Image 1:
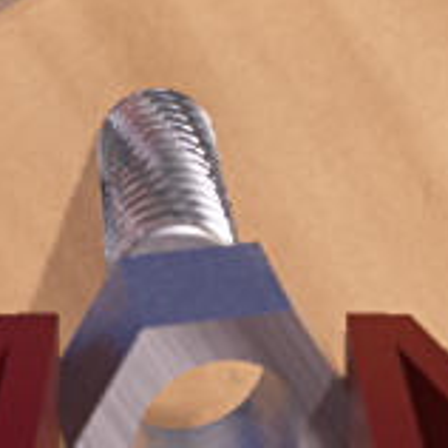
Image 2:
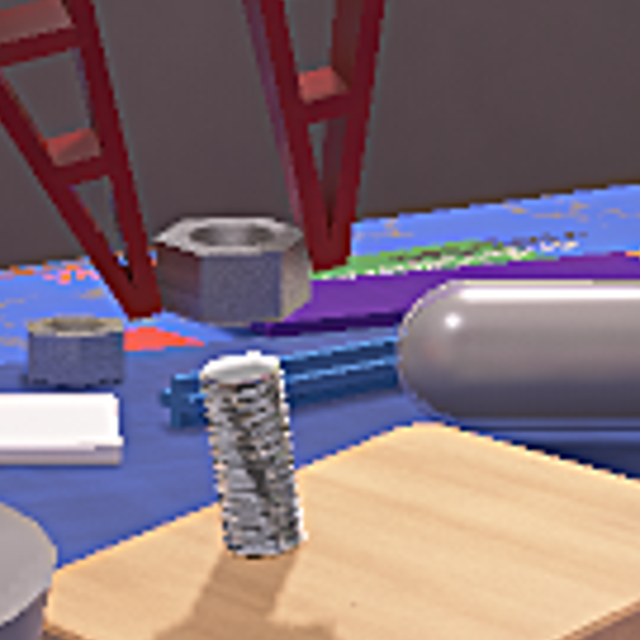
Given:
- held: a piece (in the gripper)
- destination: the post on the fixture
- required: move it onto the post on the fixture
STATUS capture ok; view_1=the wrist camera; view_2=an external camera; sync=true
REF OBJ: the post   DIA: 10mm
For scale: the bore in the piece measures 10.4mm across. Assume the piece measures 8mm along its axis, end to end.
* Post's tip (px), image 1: (178, 291)
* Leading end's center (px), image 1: (188, 357)
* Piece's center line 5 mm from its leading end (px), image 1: (206, 403)
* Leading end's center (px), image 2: (232, 305)
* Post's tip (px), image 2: (240, 367)
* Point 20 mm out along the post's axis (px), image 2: (218, 206)
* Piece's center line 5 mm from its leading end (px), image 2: (232, 264)
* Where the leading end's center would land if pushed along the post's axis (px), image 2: (240, 367)
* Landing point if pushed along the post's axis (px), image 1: (179, 291)

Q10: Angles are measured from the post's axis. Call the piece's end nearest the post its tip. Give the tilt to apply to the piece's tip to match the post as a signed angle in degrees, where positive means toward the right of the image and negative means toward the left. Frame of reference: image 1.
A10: +8°

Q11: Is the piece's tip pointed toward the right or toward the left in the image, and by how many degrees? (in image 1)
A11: Toward the left, 8°

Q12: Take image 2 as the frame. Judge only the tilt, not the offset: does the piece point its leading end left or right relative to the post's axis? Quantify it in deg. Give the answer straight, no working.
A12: 7° left
